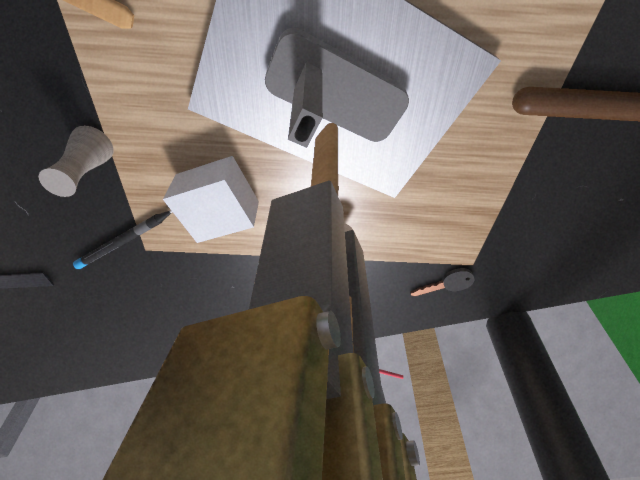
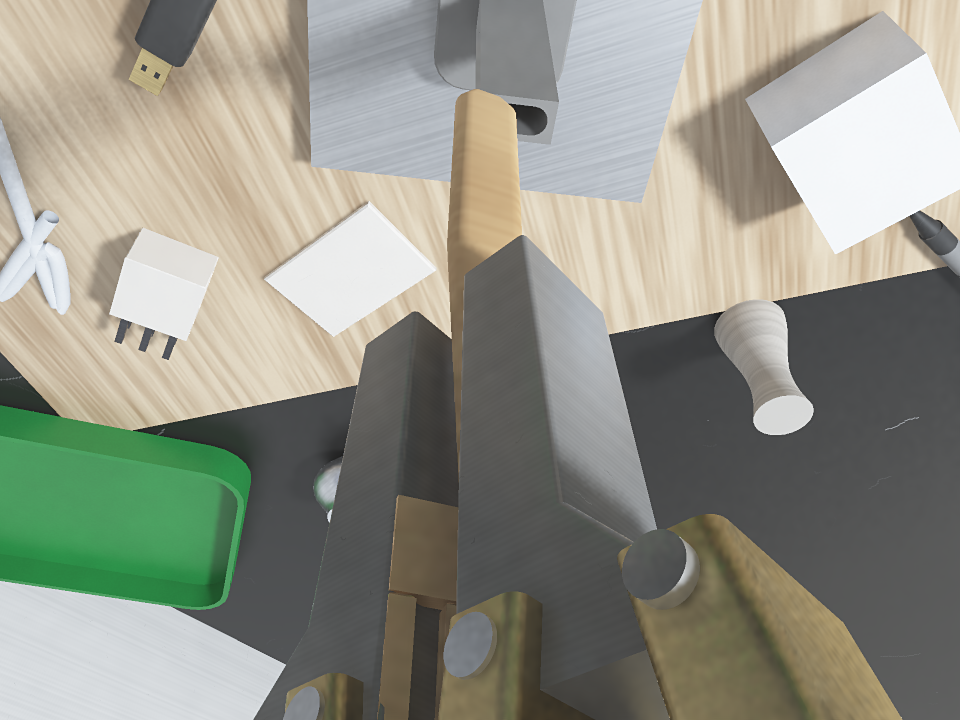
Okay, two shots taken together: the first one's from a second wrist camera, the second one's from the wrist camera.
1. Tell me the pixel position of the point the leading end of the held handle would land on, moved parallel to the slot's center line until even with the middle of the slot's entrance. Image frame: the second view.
(485, 82)
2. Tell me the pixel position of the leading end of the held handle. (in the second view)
(485, 100)
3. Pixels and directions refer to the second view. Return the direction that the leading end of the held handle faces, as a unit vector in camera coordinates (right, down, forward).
[0.00, -0.71, 0.71]
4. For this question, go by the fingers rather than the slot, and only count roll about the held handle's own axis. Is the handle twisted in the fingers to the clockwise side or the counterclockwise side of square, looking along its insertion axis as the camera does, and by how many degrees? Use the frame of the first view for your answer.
the counterclockwise side, 28 degrees
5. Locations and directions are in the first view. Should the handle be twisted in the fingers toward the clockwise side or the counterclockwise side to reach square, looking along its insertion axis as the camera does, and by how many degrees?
the clockwise side, 28 degrees
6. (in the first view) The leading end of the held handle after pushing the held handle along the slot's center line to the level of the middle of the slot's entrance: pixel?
(326, 121)
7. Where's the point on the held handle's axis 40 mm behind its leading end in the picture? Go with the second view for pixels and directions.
(485, 233)
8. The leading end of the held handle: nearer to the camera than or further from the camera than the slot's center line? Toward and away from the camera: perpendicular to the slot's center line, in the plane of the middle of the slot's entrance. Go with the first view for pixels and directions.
Nearer
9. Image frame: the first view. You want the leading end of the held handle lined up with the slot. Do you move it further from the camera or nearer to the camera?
Further
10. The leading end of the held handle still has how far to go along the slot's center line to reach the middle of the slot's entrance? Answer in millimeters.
7.3 mm
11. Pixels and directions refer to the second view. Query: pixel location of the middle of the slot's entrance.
(516, 119)
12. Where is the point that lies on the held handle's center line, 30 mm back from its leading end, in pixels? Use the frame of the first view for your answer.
(324, 171)
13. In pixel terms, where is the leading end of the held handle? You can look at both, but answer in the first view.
(326, 130)
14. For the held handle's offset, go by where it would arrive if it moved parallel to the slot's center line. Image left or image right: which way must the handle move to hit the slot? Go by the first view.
Image left
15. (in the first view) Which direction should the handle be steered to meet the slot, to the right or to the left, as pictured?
It should be steered to the left.
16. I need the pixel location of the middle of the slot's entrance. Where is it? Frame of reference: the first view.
(304, 129)
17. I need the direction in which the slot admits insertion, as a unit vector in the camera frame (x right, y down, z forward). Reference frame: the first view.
[0.00, -0.68, 0.73]
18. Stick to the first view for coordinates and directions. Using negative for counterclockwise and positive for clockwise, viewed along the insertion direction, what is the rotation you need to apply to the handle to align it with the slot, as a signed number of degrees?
-13°
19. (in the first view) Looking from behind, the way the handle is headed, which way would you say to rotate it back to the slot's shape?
Counterclockwise.
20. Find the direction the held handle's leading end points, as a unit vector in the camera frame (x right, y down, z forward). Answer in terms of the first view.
[0.03, -0.67, 0.74]
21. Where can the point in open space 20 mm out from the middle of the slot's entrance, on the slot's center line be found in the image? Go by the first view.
(303, 154)
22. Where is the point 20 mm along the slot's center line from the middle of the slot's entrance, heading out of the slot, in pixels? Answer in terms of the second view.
(519, 172)
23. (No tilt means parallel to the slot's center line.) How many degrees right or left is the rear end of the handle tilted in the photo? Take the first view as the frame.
2° left.
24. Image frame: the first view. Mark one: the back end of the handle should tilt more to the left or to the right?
right
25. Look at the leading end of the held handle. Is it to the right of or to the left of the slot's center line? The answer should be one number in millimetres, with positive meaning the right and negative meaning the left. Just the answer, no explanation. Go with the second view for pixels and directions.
-5.5
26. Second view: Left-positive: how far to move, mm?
-5.5 mm
